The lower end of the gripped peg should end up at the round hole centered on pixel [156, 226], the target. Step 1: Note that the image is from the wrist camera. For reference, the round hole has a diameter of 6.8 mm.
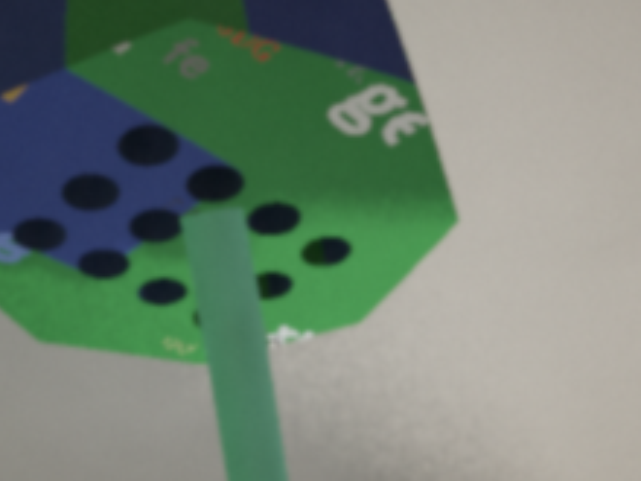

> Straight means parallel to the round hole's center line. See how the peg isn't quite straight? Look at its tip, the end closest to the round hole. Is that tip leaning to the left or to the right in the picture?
Left
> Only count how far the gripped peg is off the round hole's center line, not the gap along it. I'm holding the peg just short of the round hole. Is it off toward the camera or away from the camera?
It's off toward the camera.
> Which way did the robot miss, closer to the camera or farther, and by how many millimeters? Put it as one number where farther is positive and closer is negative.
-12 mm
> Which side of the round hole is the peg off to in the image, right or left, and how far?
Right, 6 mm
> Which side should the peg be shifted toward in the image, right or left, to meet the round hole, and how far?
Left, 6 mm
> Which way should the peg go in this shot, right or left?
It should go left.
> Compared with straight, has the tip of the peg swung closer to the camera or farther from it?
closer
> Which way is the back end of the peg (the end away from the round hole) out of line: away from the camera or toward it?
Away from the camera
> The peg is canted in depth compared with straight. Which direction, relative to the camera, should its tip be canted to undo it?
Away from the camera
